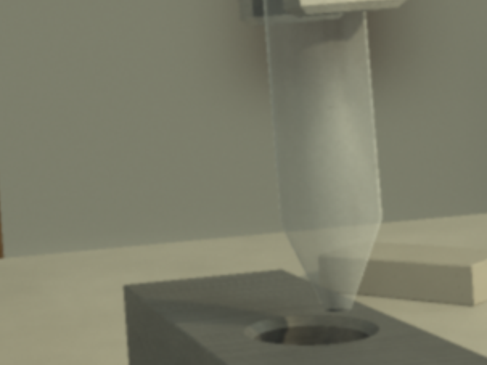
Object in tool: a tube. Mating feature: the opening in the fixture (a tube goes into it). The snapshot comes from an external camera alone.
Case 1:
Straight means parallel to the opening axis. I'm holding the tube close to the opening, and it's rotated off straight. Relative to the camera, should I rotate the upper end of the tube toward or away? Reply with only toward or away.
toward

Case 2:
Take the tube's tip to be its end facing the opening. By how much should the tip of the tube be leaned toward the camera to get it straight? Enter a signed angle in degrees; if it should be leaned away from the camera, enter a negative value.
-4°

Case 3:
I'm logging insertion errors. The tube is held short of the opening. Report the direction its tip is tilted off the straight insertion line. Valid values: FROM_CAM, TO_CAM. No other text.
TO_CAM

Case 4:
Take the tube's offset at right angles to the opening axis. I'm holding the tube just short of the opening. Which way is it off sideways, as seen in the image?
Right.

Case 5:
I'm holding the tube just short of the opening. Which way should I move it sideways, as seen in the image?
Left.

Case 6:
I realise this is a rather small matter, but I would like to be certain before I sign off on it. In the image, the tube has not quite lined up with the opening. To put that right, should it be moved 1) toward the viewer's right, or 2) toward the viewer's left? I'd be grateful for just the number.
2
